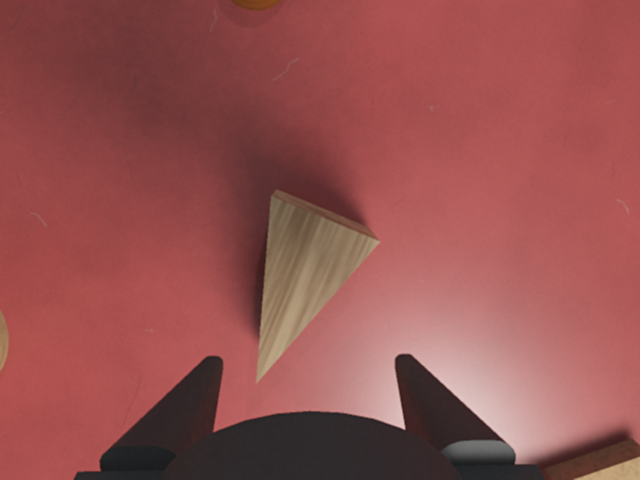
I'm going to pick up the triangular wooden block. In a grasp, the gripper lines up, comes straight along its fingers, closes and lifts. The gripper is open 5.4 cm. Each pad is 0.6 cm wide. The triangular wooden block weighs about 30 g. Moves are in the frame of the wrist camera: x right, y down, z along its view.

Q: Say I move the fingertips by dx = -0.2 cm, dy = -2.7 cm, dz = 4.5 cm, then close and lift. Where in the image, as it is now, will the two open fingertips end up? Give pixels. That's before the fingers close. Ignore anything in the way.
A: (241, 269) and (373, 269)

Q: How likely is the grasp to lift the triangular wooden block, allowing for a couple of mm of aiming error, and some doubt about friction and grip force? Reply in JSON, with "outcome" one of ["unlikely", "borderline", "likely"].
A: {"outcome": "likely"}
